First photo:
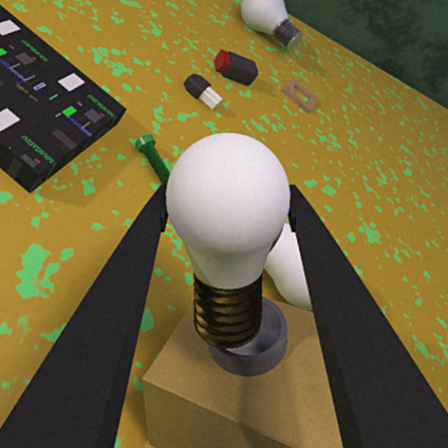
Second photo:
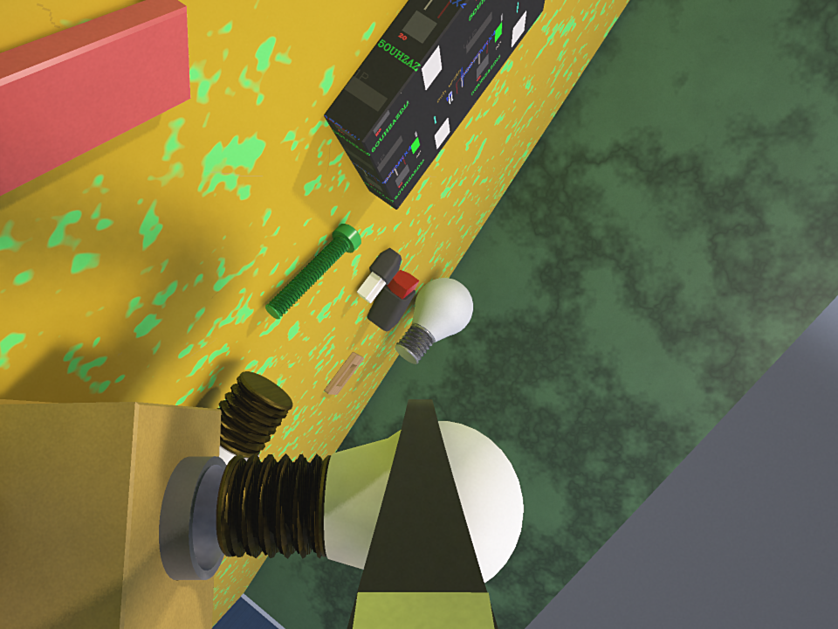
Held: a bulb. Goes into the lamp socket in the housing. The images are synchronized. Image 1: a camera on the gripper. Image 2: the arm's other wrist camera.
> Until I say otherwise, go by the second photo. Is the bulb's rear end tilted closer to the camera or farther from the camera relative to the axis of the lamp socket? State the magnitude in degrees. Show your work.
If it were straight, the bulb would be seen about 71° from end-on
It's seen about 74° from end-on
Its rear end leans 74 - 71 = 3° farther from the camera, so its leading end points closer to the camera
So: farther, 3 degrees
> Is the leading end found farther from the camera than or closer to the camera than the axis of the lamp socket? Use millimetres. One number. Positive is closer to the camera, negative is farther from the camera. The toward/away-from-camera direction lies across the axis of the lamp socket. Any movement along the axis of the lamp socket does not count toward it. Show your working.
The second photo: leading end at [231, 504], lamp socket at [212, 516]
The first photo: leading end at [227, 322], lamp socket at [246, 324]
Let g be the gap along the axis, d the offset away from the second photo's camera, and s the offset downward in the second photo
s ≈ -2.8 mm
In the second photo it looks 4.2 mm out along the axis: 0.94 g + 0.34 d = 4.2
In the first photo it looks -7.2 mm across the axis (right is positive): 0.51 d + 0.86 s = -7.2
Solving: g = 7.9 mm, d = -9.4 mm
So: 9.4
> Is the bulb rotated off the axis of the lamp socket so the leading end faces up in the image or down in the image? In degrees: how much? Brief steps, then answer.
Leading end at [231, 504]
50 mm back along its center line: [424, 505]
If it were straight, that would be at [424, 502]
The difference has a component of 2.8 px down in the image
At about 4.08 px/mm, that's 2.8 / 4.08 = 0.7 mm
Its rear end leans asin(0.7 / 50) = 1° that way, so its leading end points up in the image
So: up, 1 degree
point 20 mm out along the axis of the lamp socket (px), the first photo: [245, 282]
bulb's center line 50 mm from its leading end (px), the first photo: [228, 204]
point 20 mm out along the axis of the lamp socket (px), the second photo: [285, 515]
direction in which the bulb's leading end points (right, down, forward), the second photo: [-1.00, 0.00, 0.00]
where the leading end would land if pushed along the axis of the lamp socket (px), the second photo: [200, 505]
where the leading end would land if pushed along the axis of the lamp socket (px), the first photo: [228, 338]
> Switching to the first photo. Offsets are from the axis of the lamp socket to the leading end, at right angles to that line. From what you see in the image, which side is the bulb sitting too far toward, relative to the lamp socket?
The left
